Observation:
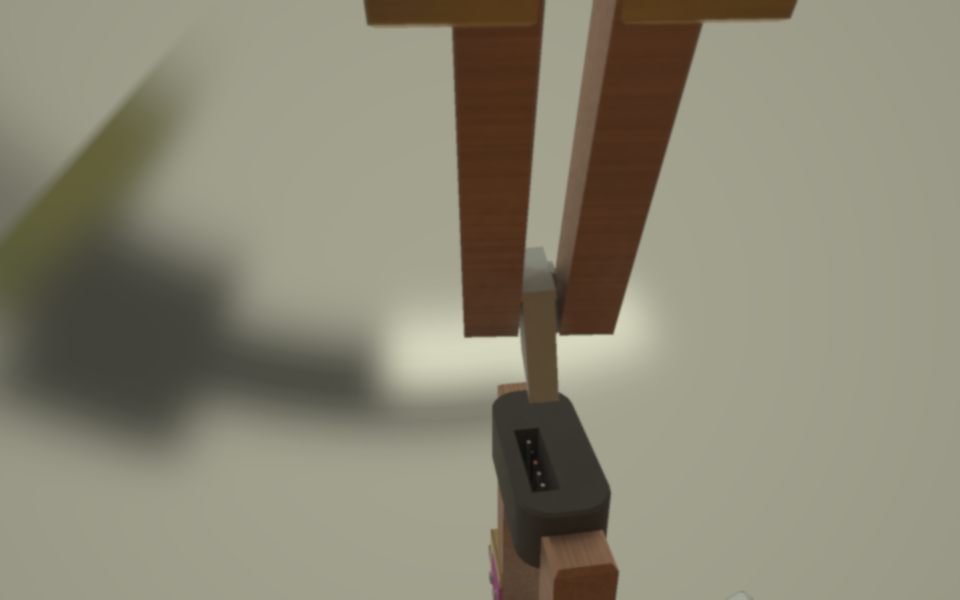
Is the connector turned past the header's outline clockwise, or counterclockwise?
clockwise

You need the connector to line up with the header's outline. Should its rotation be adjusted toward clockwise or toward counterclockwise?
It should be adjusted toward counterclockwise.

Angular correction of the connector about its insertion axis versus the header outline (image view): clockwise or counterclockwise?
counterclockwise

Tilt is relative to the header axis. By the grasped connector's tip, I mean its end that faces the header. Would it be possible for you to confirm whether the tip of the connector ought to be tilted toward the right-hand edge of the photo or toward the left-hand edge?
It ought to be tilted toward the left-hand edge.

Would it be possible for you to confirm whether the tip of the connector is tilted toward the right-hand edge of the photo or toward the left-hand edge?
It is tilted toward the right-hand edge.

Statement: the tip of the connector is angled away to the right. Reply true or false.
true
